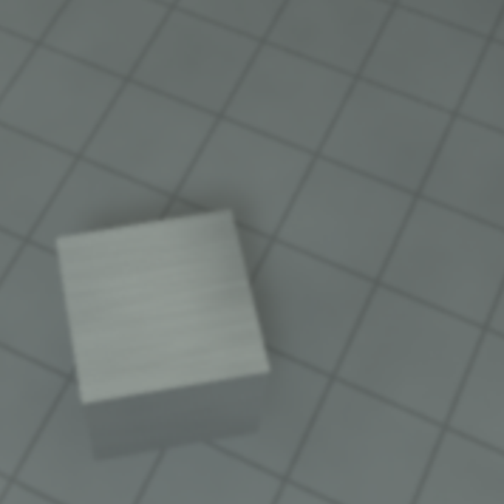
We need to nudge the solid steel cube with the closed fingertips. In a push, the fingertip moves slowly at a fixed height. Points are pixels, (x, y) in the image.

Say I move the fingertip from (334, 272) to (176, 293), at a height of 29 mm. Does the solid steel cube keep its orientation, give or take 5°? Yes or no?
No
